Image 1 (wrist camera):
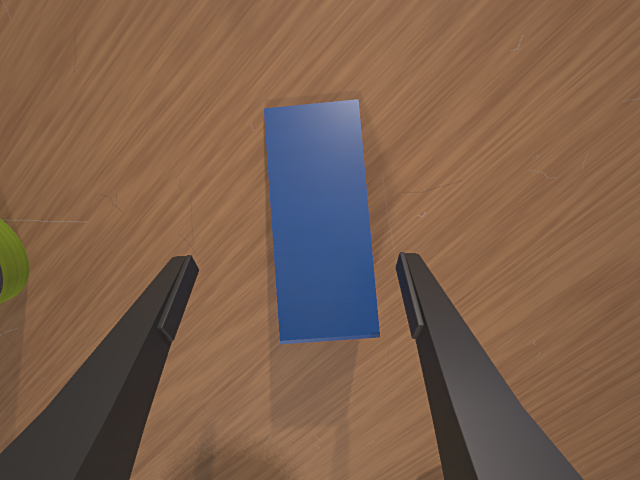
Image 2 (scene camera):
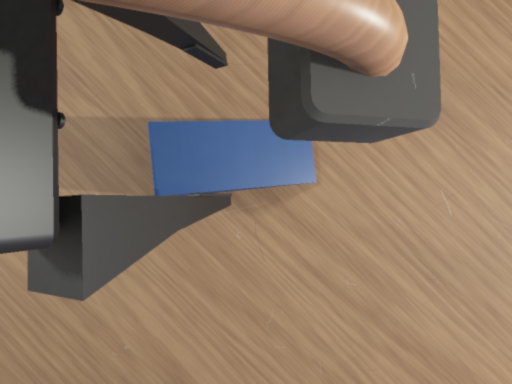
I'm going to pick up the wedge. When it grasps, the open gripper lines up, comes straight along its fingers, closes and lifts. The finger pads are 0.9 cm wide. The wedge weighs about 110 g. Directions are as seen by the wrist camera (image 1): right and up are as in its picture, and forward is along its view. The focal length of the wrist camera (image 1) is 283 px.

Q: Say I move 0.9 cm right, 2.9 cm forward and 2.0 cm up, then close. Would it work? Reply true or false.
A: false

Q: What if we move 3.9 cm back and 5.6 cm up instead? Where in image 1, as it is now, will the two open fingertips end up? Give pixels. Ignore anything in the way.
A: (122, 35) and (443, 28)

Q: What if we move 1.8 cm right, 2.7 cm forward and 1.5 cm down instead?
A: (260, 289) and (420, 287)

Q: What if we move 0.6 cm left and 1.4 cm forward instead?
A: (196, 259) and (373, 257)
